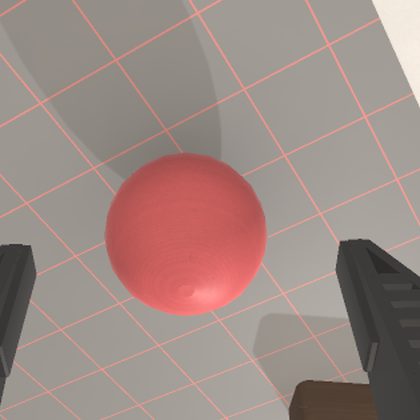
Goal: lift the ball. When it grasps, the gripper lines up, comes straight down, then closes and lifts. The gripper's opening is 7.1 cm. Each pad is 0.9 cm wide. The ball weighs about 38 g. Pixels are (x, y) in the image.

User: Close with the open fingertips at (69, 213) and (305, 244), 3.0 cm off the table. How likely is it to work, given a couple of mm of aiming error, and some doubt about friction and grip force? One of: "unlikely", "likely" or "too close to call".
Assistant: too close to call
